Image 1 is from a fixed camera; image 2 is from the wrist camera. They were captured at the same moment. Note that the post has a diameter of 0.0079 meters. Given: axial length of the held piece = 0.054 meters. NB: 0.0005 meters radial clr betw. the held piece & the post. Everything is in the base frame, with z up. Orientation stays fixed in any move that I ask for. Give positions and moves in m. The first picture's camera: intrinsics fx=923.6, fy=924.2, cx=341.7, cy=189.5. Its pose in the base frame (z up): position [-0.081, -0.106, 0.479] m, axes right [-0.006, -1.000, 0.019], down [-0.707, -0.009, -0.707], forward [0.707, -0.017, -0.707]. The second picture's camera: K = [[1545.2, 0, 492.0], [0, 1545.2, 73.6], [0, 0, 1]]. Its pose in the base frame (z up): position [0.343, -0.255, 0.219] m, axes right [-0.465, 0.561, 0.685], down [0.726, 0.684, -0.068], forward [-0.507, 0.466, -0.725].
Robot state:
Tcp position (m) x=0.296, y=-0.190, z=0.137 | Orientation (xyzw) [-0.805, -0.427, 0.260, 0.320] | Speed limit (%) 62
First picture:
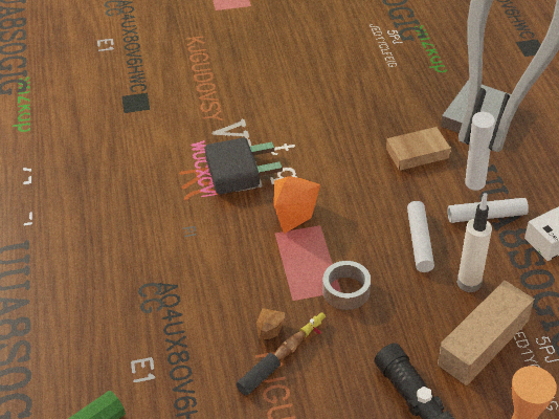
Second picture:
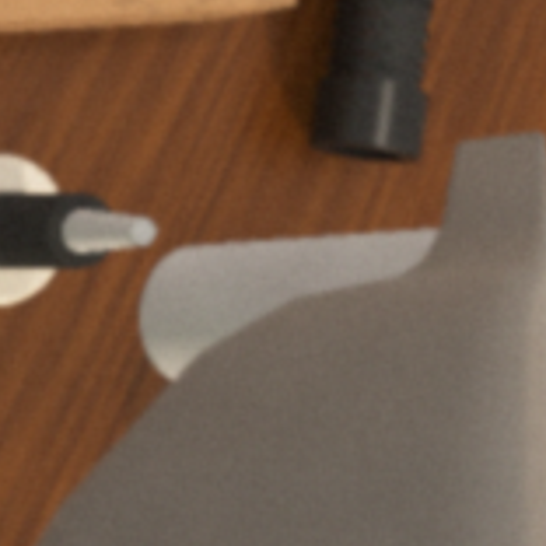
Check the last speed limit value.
62%
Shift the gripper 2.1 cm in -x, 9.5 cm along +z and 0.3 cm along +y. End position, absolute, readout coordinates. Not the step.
x=0.275, y=-0.187, z=0.232
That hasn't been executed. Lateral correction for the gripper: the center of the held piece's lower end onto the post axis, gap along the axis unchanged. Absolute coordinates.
x=0.292, y=-0.196, z=0.137
